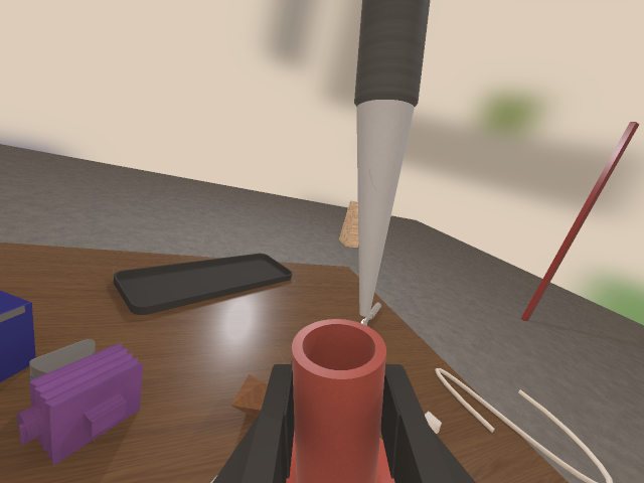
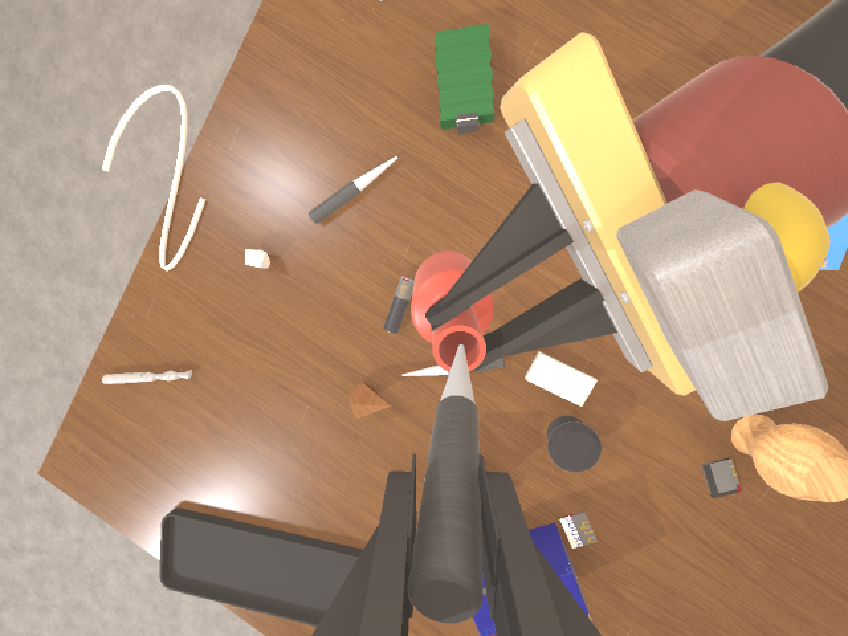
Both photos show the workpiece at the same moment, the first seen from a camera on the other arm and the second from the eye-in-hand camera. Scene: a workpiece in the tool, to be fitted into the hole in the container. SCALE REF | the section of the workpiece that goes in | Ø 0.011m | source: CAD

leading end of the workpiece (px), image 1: [364, 314]
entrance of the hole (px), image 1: [338, 344]
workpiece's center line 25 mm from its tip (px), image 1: [375, 201]
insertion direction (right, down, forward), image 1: [0.00, 0.96, 0.27]
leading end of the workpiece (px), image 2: [461, 347]
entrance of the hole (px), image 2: [459, 350]
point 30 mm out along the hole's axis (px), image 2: [466, 388]
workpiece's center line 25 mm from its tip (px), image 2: [459, 379]
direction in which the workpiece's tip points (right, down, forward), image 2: [0.12, -0.35, 0.93]
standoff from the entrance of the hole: 10.2 mm
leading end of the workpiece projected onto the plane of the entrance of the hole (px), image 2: [459, 336]
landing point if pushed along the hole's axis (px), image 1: [362, 353]

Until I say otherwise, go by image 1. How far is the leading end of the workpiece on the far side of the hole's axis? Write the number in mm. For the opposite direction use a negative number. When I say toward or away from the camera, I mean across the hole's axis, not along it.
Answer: -2.7

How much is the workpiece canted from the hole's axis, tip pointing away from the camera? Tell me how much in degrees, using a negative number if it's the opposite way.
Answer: -6

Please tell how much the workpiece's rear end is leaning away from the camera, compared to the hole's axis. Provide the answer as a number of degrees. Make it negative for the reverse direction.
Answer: 6

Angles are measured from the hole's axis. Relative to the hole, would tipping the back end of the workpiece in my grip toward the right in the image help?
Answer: No

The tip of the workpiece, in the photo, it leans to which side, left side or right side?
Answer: left

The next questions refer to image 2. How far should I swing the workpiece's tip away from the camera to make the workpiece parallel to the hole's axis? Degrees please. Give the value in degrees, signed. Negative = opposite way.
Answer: -1

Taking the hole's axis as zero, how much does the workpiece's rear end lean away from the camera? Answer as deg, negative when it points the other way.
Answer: -1

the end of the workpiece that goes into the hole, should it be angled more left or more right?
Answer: left

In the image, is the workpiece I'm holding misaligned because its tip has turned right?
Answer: Yes
